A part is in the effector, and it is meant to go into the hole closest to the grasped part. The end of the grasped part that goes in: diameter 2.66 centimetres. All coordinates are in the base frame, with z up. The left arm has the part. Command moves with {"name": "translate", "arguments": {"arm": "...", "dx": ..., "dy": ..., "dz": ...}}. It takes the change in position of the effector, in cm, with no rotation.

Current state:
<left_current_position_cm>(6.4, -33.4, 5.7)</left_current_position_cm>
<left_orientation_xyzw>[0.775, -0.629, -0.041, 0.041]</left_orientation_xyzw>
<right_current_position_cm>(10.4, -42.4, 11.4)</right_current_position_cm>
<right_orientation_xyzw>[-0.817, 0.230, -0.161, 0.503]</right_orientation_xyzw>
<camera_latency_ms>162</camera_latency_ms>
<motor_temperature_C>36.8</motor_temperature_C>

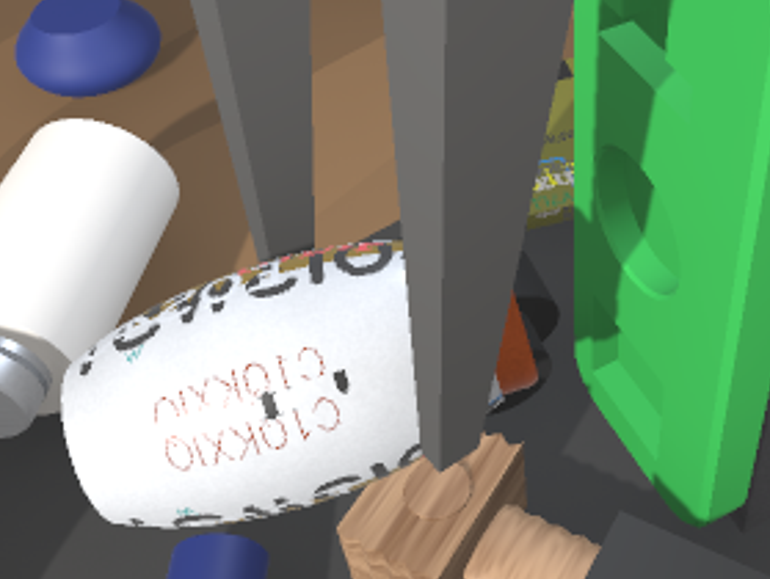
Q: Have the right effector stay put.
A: {"name": "translate", "arguments": {"arm": "right", "dx": 0.0, "dy": 0.0, "dz": 0.0}}
